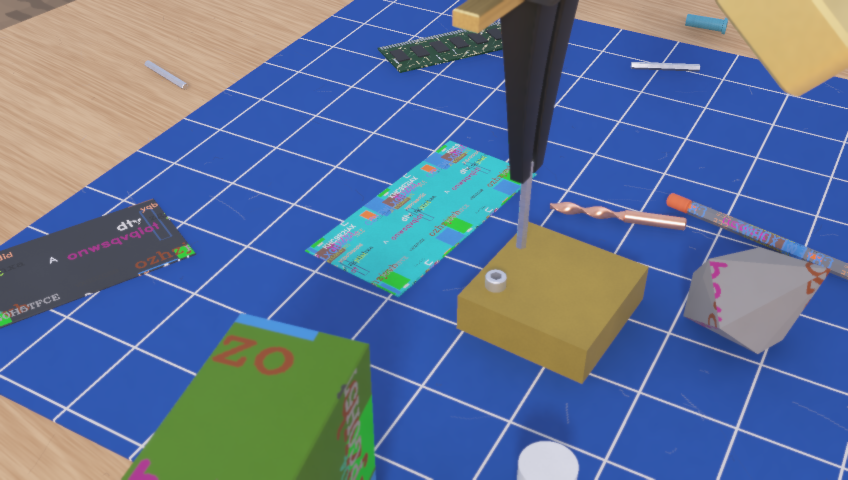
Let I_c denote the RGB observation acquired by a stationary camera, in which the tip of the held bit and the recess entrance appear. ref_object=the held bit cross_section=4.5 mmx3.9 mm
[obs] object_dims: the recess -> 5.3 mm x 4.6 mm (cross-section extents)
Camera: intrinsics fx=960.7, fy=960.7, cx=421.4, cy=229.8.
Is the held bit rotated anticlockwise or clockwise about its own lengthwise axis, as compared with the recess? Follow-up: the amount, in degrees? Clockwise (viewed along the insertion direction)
Unclear from this view: probably between 6 degrees clockwise and 28 degrees anticlockwise. A closer look or another angle would help.
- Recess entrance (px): (496,275)
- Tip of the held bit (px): (520,246)
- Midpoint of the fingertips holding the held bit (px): (526,174)
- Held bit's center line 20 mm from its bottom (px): (524,206)
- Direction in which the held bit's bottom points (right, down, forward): [-0.01, 0.80, 0.60]
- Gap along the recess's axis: 16 mm
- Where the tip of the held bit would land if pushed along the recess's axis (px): (518,276)
